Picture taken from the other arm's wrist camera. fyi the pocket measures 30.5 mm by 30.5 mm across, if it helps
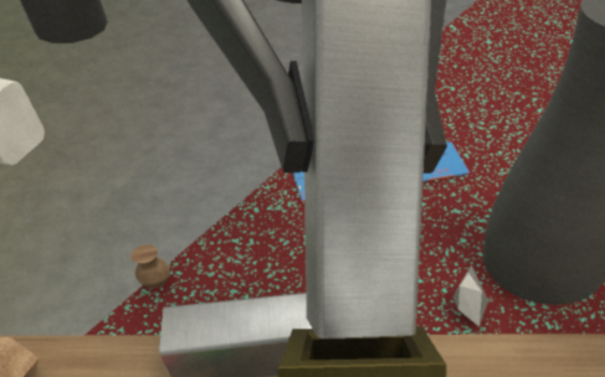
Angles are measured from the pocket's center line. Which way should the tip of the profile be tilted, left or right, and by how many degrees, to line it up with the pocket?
Right, 2 degrees

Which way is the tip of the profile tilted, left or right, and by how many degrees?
Left, 2 degrees

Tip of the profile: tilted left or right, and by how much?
Left by 2°

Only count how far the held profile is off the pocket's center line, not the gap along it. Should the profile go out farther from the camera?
No

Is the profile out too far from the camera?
Yes

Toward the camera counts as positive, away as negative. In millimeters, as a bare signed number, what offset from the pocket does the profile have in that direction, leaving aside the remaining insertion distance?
-6
